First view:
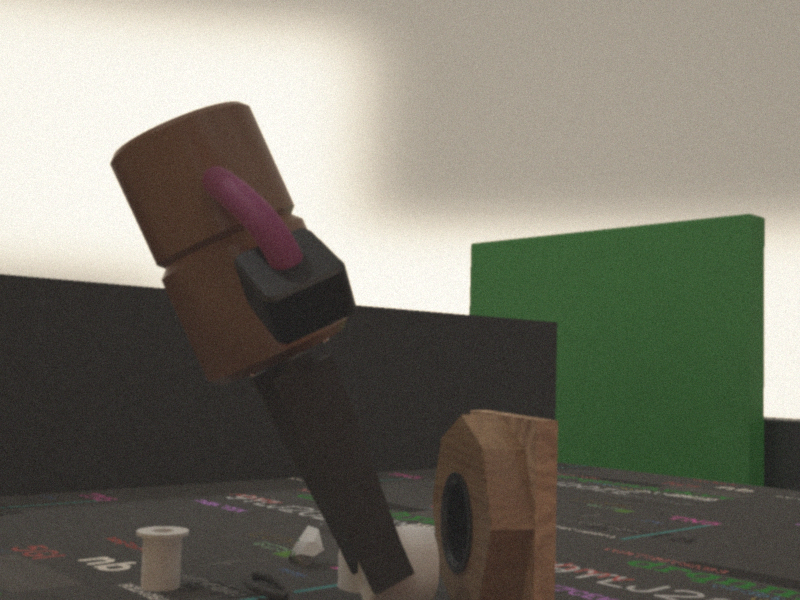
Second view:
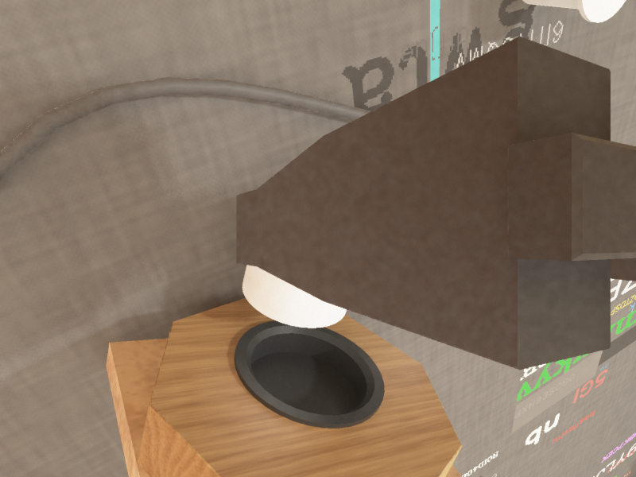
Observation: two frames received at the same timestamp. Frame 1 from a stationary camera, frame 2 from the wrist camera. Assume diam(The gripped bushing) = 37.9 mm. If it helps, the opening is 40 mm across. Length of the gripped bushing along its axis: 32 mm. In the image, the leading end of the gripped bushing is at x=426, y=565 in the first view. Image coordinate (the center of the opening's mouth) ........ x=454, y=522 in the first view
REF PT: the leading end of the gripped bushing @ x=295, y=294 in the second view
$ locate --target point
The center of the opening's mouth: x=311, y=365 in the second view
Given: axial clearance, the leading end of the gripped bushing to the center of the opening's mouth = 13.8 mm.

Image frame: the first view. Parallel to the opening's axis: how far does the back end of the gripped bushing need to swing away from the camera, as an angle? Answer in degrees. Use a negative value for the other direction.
3
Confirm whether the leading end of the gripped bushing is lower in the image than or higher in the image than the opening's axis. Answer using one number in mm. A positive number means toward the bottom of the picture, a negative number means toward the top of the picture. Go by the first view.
21.0
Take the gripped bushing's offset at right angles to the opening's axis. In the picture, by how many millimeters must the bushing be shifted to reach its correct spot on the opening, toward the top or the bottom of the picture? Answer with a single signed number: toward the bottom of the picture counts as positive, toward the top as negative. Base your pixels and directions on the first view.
-21.0 mm
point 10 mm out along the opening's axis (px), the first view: x=435, y=522
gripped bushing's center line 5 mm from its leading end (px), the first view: x=417, y=565
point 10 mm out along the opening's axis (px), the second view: x=319, y=340
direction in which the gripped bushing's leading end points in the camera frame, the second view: [-0.25, 0.88, 0.41]
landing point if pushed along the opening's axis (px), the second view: x=285, y=326
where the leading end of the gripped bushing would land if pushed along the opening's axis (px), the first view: x=452, y=564
